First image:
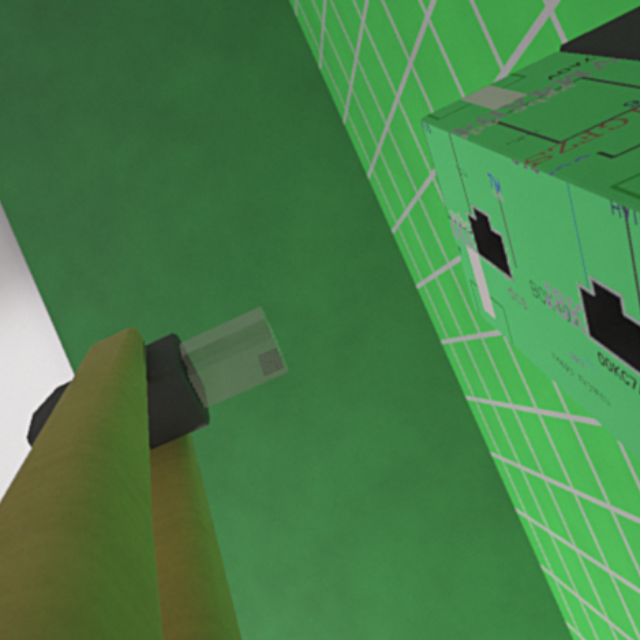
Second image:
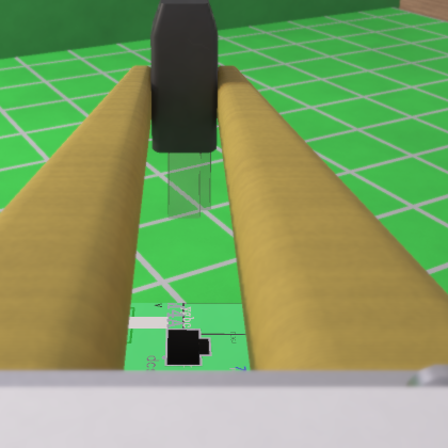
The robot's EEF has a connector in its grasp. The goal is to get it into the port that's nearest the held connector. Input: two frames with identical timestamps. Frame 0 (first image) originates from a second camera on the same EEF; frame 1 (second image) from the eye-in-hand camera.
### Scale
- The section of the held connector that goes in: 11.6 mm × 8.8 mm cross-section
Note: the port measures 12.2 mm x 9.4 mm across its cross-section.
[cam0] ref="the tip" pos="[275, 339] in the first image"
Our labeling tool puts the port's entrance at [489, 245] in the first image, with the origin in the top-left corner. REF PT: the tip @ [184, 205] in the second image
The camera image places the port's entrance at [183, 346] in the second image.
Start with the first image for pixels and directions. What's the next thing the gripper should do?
It's lined up and straight, so push it straight in.
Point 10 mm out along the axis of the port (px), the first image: [425, 273]
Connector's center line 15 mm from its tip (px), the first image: [193, 376]
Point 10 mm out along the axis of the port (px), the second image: [183, 308]
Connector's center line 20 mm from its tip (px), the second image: [184, 117]
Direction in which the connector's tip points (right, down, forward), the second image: [0.00, 0.96, 0.28]
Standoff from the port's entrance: 35.1 mm
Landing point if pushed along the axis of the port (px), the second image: [183, 346]
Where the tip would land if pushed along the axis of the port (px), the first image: [489, 245]
